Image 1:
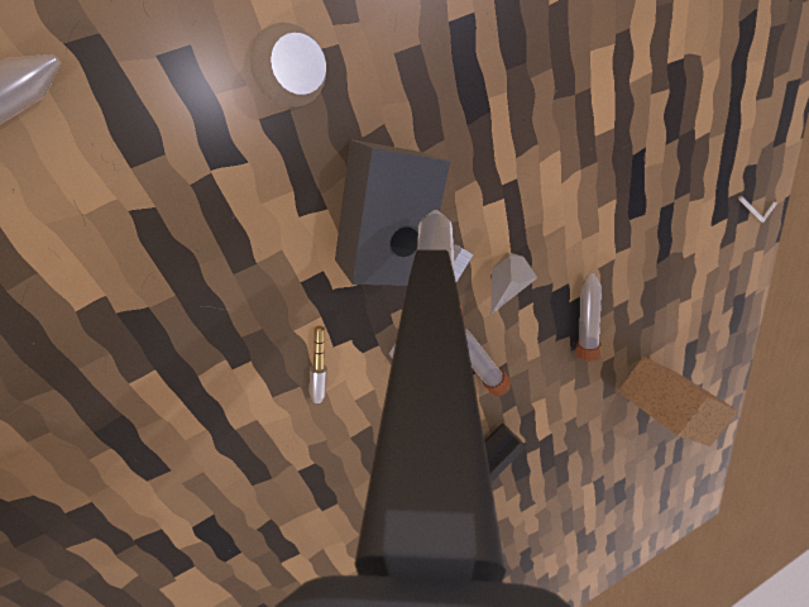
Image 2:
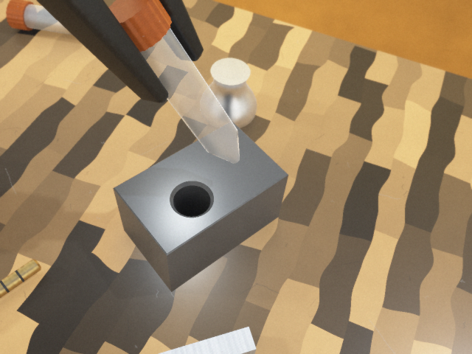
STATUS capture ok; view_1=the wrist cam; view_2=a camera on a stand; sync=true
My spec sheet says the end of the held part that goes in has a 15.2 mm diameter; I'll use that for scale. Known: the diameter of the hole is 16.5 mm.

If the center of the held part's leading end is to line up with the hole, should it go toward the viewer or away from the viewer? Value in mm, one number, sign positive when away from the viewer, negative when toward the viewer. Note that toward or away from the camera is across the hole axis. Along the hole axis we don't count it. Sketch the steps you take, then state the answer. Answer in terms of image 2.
Image 2: tip at (235, 160), hole at (191, 198)
Image 1: tip at (435, 213), hole at (406, 243)
Let g be the gap along the axis, d the offset away from image 2's camera, and s the offset to the right in image 2
s ≈ 18.4 mm
In image 2 it looks 15.8 mm out along the axis: 0.55 g + 0.83 d - 0.06 s = 15.8
In image 1 it looks 2.0 mm out along the axis: 0.49 g - 0.87 d + 0.12 s = 2.0
Solving: g = 16.4 mm, d = 9.5 mm
So: -9.5
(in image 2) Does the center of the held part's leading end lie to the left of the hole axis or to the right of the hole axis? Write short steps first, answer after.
Tip at (235, 160), hole at (191, 198)
Gap along the axis ≈ 16.5 mm
Pushed straight in, it lands at (233, 182)
Its miss has a component of 41.4 px to the right
Scale that way ≈ 2.25 px/mm
Offset = 41.4 / 2.25 = 18.4 mm
So: Right
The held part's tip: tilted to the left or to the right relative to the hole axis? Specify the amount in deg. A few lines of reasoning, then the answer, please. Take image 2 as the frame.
Tip at (235, 160)
50 mm back along its center line: (175, 74)
If it were straight, that would be at (243, 70)
The difference has a component of 68.7 px to the left
At about 2.87 px/mm, that's 68.7 / 2.87 = 23.9 mm
Its tail end leans asin(23.9 / 50) = 29° that way, so its tip points to the right
So: 29 degrees right
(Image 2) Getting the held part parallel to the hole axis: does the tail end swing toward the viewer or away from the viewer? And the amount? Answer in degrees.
5 degrees toward
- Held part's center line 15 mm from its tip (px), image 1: (435, 230)
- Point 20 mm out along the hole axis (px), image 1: (422, 255)
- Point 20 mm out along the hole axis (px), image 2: (190, 171)
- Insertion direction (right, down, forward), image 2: [-0.05, 0.59, 0.81]
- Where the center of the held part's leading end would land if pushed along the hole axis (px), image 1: (421, 205)
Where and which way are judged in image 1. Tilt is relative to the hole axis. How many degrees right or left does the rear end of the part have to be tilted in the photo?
24° right.
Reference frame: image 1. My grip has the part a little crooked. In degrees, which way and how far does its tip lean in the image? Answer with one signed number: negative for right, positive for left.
-24°
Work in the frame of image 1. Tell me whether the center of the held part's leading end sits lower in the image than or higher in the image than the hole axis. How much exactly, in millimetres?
19.1 mm higher
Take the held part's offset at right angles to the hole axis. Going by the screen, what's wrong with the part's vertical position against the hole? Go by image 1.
It's high
